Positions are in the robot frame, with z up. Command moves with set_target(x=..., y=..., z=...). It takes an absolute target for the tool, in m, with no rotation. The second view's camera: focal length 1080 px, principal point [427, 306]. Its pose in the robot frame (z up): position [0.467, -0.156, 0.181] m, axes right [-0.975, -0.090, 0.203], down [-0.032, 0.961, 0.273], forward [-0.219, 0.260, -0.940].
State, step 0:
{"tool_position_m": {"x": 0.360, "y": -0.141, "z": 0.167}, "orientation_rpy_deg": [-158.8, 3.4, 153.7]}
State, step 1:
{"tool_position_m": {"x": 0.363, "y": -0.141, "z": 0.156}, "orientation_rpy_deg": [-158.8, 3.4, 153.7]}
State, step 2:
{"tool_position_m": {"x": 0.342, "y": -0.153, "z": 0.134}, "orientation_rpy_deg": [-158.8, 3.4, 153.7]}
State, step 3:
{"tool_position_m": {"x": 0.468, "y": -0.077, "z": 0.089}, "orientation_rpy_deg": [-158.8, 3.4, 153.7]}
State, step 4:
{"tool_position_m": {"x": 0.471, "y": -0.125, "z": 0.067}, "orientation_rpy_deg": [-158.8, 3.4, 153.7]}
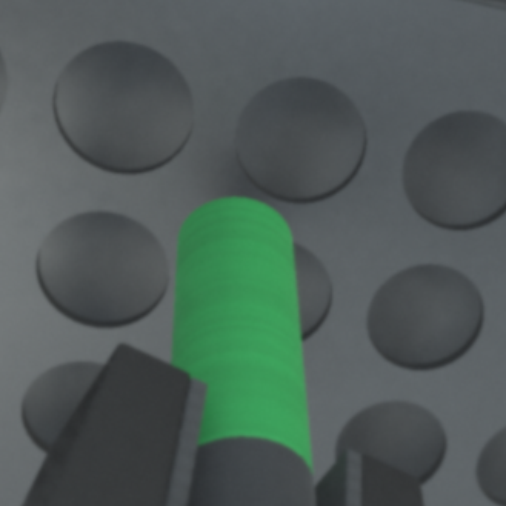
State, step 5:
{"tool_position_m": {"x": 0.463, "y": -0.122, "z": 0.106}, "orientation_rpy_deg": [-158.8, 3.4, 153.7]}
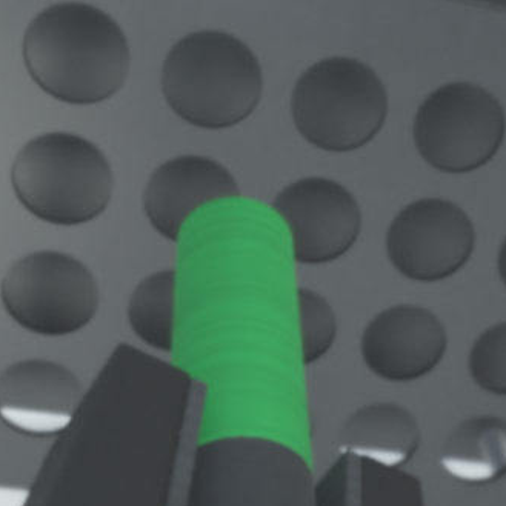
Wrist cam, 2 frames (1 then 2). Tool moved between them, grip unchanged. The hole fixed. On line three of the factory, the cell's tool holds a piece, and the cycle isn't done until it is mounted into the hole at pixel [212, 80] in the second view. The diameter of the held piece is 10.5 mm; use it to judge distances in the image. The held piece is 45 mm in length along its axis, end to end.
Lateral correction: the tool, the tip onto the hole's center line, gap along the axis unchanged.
set_target(x=0.466, y=-0.125, z=0.106)
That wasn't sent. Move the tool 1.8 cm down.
set_target(x=0.463, y=-0.122, z=0.088)
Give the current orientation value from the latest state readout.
[-158.8, 3.4, 153.7]
